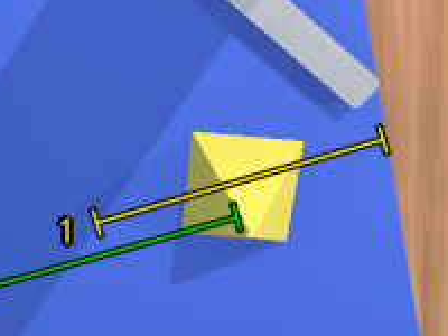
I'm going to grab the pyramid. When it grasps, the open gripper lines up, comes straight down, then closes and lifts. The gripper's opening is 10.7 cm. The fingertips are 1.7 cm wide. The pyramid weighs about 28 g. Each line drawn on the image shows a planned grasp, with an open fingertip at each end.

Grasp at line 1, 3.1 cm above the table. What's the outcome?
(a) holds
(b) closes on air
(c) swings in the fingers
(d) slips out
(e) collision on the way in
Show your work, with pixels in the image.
Open fingertips: [96, 222] and [383, 139]
Way in: clear.
The fingers overlap it by 0.2 cm from their tips.
They meet a corner or a slope.
That's too steep for friction to hold.
Answer: d
